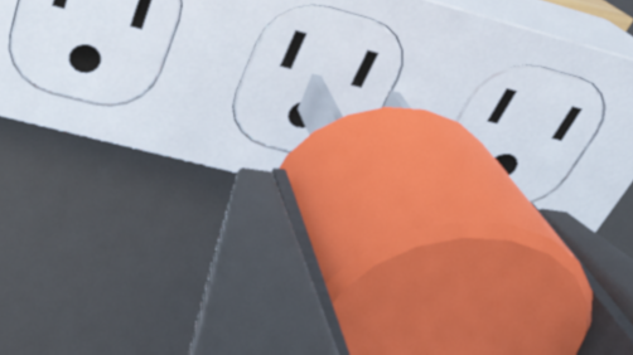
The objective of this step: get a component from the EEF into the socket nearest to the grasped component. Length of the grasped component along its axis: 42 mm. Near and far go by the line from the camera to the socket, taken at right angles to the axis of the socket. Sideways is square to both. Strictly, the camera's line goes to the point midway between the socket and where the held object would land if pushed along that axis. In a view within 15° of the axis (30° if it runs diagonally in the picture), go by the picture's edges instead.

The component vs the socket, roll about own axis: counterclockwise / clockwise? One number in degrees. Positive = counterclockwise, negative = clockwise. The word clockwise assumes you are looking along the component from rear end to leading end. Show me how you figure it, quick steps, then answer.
Across its leading end, its midline runs from (293,118) to (378,135)
Matched to the socket, that would run from (294,116) to (377,137)
So it's rolled about 3° counterclockwise
Answer: 3
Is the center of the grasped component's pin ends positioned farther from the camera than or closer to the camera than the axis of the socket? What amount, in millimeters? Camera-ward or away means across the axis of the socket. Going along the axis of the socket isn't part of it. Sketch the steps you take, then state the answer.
Leading end at (336,127), socket at (316,85)
Gap along the axis ≈ 9.6 mm
Pushed straight in, it lands at (320,95)
Its miss has a component of 10.8 px farther from the camera
Scale that way ≈ 5.07 px/mm
Offset = 10.8 / 5.07 = 2.1 mm
Answer: farther, 2.1 mm
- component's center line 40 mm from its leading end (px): (439,333)
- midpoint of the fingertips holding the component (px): (384,233)
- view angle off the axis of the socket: 33 deg
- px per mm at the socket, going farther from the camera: 5.1
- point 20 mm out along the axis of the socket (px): (351,155)
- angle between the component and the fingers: 0 deg
